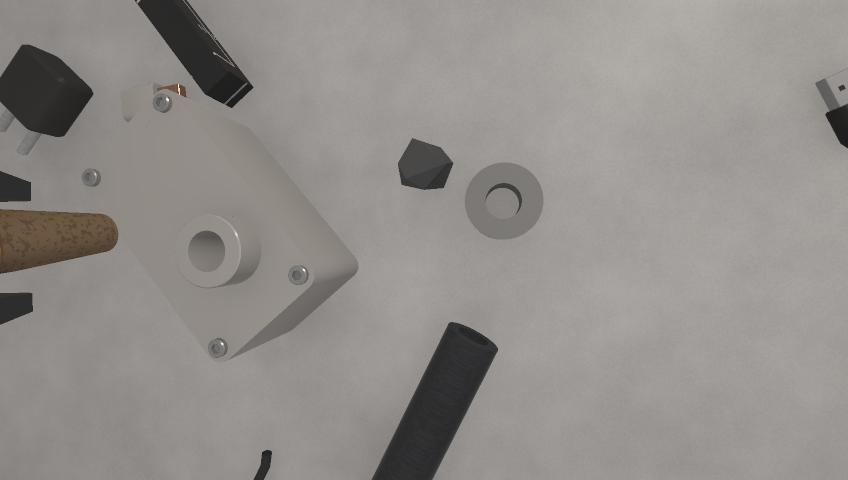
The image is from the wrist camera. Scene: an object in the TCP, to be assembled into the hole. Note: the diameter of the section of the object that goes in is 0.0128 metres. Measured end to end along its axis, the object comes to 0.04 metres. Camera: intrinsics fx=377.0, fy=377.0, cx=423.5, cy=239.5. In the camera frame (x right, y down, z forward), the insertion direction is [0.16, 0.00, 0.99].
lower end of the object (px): [101, 232]
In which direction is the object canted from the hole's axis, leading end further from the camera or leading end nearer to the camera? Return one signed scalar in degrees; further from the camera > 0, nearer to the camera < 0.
1
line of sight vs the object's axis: 49°
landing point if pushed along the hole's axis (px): [189, 234]
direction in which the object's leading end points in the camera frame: [0.14, -0.10, 0.99]
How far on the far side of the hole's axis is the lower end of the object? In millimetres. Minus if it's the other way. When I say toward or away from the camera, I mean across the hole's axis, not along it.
6
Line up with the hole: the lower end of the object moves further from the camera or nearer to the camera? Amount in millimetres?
6 mm nearer
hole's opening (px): [206, 251]
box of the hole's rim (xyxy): [188, 230, 225, 272]
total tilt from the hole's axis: 6°
